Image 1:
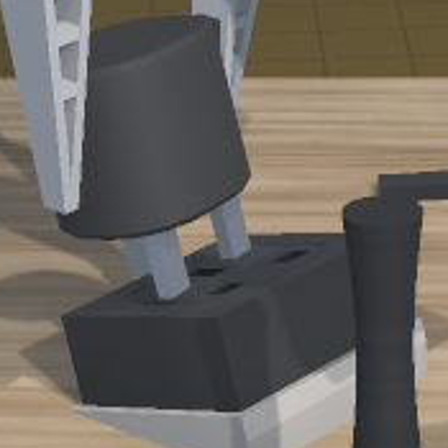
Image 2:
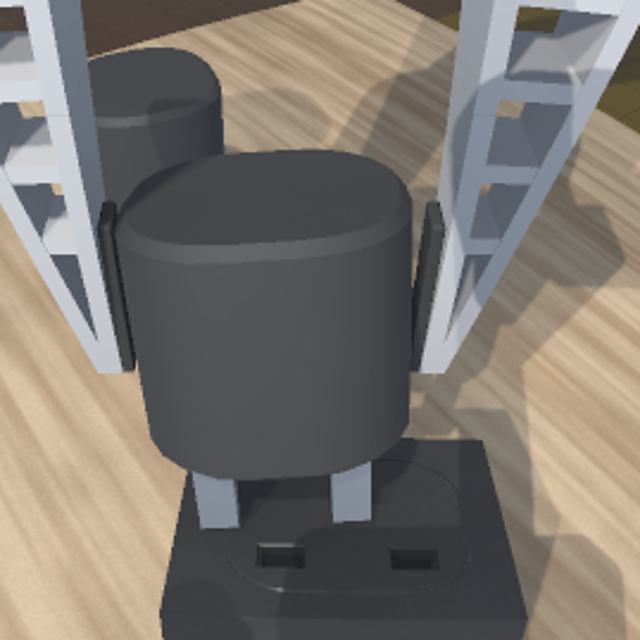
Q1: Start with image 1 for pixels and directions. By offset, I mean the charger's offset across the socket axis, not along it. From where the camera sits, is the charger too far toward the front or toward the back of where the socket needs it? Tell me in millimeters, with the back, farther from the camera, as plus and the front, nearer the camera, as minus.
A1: -3 mm
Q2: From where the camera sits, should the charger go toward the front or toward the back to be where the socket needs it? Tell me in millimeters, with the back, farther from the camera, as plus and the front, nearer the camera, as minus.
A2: +3 mm
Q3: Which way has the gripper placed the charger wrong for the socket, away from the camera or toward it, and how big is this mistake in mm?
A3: Toward the camera, 3 mm.
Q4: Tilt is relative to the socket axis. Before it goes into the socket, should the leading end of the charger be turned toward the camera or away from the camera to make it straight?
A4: toward
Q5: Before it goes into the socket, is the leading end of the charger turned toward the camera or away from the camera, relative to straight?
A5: away
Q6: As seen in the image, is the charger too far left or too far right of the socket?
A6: Too far left
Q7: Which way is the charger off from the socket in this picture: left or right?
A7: left
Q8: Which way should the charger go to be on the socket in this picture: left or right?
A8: right
